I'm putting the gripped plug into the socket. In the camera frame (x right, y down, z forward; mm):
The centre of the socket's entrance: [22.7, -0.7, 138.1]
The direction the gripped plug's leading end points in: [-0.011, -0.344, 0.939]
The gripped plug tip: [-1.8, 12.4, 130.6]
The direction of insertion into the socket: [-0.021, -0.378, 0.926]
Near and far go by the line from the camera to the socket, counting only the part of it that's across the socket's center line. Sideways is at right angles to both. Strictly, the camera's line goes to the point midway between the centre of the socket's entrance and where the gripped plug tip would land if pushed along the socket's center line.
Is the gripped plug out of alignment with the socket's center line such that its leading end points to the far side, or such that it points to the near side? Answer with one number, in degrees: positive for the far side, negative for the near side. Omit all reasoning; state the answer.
2
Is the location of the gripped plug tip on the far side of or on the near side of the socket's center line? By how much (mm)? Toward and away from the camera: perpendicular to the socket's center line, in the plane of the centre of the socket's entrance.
far side, 3.5 mm
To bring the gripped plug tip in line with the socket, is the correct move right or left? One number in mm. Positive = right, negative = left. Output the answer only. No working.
26.1
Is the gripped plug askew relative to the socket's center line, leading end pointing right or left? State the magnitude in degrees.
0°
